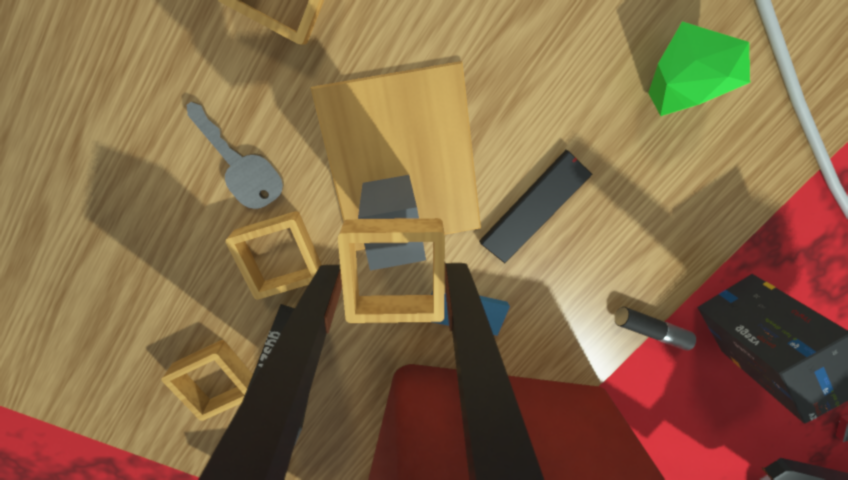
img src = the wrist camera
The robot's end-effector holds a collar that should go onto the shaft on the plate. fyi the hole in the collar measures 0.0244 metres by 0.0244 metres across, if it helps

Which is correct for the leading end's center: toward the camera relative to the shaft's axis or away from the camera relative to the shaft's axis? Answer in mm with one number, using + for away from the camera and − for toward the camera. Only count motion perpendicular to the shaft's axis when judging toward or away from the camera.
+3
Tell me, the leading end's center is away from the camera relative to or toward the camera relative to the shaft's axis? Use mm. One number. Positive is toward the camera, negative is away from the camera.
-3
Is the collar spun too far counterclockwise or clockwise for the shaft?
Clockwise
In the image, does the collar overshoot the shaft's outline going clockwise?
Yes.
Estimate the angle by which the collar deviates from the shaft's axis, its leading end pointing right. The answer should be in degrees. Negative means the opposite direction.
+4
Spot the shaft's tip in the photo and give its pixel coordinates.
[393, 239]
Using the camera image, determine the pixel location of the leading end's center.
[394, 262]
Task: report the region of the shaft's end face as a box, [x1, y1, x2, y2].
[357, 207, 426, 270]
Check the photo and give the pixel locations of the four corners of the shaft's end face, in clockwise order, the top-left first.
[357, 217], [417, 207], [426, 260], [370, 270]
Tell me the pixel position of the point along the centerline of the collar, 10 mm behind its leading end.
[393, 278]
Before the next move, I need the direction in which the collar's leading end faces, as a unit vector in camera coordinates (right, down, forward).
[-0.02, -0.42, 0.91]
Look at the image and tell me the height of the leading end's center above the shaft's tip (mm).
13 mm
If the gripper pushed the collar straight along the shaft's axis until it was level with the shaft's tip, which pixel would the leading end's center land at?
[393, 246]
